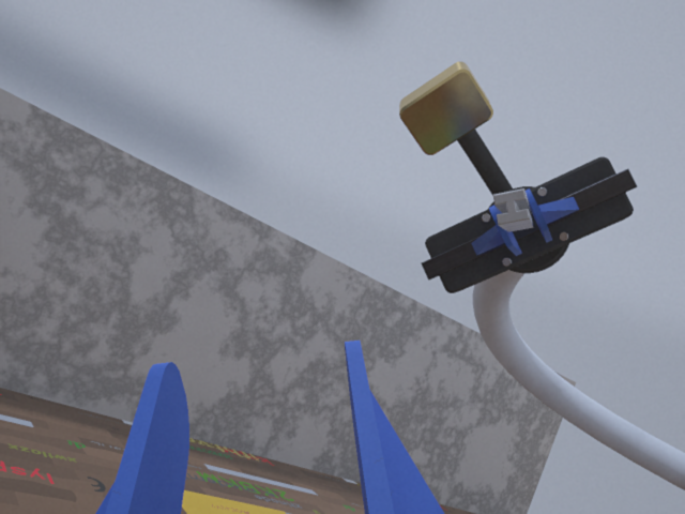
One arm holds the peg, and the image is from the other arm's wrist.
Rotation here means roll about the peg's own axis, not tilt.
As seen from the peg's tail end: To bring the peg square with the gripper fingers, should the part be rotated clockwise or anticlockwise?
clockwise
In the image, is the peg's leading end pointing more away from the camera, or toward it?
toward
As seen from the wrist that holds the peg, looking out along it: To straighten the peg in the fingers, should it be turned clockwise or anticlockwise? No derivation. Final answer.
clockwise
